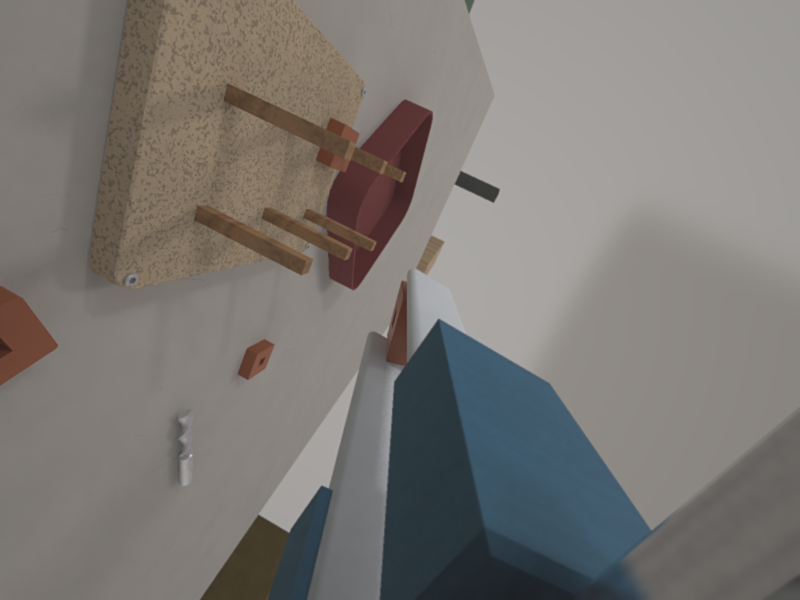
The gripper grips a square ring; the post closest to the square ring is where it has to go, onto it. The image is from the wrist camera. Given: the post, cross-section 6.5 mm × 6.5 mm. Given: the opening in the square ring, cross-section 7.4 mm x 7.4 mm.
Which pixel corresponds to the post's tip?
(307,267)
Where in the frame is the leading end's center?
(394,318)
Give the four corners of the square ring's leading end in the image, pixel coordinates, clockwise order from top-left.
(401,279), (403,296), (385,363), (386,335)
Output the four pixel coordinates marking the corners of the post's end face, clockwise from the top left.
(306,261), (313,259), (308,272), (301,275)
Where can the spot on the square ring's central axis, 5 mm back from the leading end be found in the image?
(406,321)
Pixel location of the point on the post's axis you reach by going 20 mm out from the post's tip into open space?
(349,288)
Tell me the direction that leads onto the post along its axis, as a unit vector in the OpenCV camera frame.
[-0.89, -0.45, 0.09]
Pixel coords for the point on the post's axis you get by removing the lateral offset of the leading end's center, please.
(397,313)
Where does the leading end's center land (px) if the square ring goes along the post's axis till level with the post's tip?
(304,272)
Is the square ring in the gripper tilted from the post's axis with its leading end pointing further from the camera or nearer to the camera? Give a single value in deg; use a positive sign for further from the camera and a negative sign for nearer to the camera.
-9.6
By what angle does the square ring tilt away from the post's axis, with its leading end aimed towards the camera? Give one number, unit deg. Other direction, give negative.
9.6
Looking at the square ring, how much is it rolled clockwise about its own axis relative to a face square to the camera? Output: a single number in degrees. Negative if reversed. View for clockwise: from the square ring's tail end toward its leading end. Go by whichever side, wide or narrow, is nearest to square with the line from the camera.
-19.1
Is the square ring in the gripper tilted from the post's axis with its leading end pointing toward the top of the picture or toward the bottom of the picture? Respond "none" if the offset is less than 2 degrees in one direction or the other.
down
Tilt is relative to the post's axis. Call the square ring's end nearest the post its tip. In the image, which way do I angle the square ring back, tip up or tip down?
Tip up
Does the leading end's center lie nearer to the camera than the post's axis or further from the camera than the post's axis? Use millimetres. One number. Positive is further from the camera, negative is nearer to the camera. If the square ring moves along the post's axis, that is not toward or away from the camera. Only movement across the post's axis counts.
-1
